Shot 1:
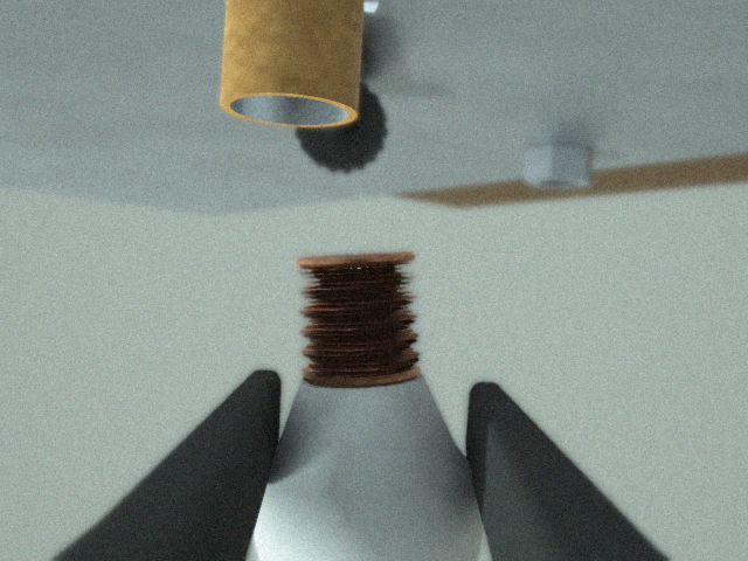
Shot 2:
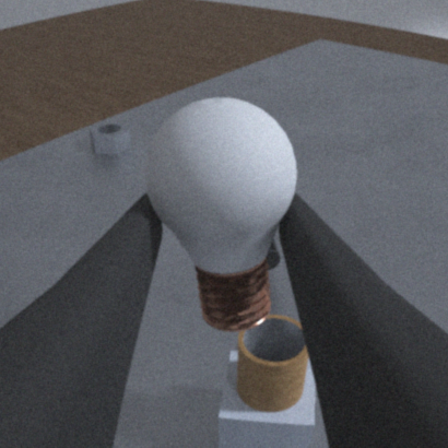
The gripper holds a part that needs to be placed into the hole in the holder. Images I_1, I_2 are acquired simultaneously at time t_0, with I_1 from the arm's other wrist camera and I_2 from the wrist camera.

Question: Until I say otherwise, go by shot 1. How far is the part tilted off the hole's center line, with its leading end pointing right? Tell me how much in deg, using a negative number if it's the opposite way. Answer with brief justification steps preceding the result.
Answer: Leading end at (355, 254)
30 mm back along its center line: (366, 470)
If it were straight, that would be at (343, 475)
The difference has a component of 24.1 px right
At about 7.29 px/mm, that's 24.1 / 7.29 = 3.3 mm
Its rear end leans asin(3.3 / 30) = 6° that way, so its leading end points left
So: -6
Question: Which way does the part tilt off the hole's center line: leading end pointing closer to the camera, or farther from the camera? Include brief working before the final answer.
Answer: If it were straight, the part would be seen about 86° from end-on
It's seen about 91° from end-on
Its rear end leans 91 - 86 = 5° farther from the camera, so its leading end points closer to the camera
So: Closer
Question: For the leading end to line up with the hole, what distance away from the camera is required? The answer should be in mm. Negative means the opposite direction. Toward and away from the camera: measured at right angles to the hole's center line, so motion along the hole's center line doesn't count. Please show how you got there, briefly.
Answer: Shot 1: leading end at (355, 254), hole at (289, 111)
Shot 2: leading end at (236, 311), hole at (274, 339)
Let g be the gap along the axis, d the offset away from shot 1's camera, and s the offset to the right in shot 1
s ≈ 10.7 mm
In shot 1 it looks 18.4 mm out along the axis: 0.97 g + 0.23 d - 0.01 s = 18.4
In shot 2 it looks 5.9 mm out along the axis: 0.7 g + 0.71 d - 0.06 s = 5.9
Solving: g = 22.0 mm, d = -12.5 mm
So: 12.5
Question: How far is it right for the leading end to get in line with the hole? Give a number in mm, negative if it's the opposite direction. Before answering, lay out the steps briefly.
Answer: Leading end at (355, 254), hole at (289, 111)
Gap along the axis ≈ 22.0 mm
Pushed straight in, it lands at (364, 95)
Its miss has a component of 74.2 px right
Scale that way ≈ 6.92 px/mm
Offset = 74.2 / 6.92 = 10.7 mm
So: -10.7
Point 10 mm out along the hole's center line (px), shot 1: (285, 176)
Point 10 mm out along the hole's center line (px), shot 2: (276, 314)
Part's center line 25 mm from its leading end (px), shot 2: (226, 221)
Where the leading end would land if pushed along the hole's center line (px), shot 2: (235, 370)
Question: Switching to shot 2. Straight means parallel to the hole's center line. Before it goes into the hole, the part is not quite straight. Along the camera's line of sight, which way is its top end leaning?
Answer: Away from the camera
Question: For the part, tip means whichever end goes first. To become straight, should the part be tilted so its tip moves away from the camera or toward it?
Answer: It should be tilted so its tip moves away from the camera.
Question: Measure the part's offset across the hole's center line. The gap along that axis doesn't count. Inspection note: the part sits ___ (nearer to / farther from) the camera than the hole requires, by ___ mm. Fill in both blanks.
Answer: Nearer to, 12.7 mm
